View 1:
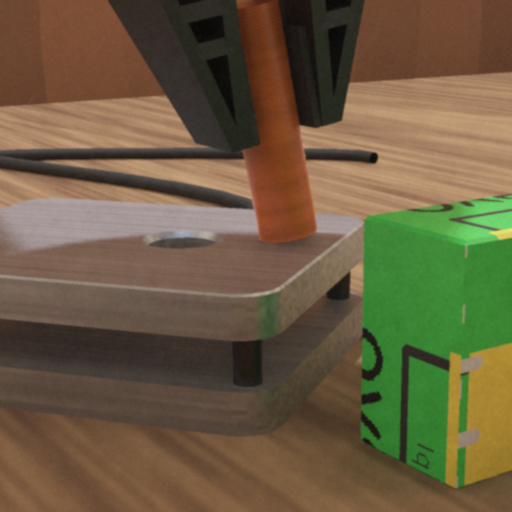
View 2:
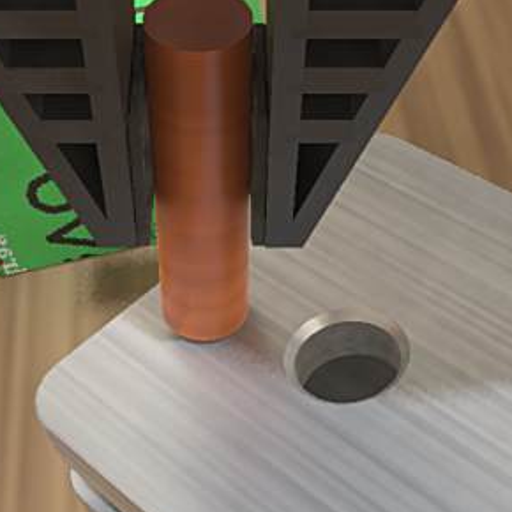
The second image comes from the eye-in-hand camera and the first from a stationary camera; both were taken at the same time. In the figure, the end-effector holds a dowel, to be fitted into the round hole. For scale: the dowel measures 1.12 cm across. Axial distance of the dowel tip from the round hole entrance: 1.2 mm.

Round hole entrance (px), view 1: [182, 239]
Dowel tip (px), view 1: [288, 232]
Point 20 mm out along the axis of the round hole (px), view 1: [179, 133]
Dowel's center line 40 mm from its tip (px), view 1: [249, 20]
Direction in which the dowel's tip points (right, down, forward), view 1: [0.18, 0.92, 0.34]
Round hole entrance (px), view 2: [346, 355]
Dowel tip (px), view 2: [204, 307]
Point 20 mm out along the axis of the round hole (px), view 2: [327, 236]
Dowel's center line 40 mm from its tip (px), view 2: [198, 42]
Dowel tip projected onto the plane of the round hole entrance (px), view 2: [206, 313]
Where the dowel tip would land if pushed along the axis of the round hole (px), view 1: [288, 238]

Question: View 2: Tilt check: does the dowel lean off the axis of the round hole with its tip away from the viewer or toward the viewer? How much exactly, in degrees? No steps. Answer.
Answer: Away, 3°

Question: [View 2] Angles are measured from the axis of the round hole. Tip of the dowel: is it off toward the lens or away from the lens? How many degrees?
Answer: Away from the lens, 3°

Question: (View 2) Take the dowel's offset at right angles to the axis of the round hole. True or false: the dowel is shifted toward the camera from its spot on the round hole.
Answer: False

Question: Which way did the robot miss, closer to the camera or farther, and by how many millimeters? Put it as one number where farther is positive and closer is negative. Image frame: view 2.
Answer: +12 mm

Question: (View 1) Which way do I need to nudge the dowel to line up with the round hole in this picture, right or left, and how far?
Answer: Left, 20 mm

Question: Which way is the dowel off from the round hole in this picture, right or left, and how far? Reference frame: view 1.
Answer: Right, 20 mm
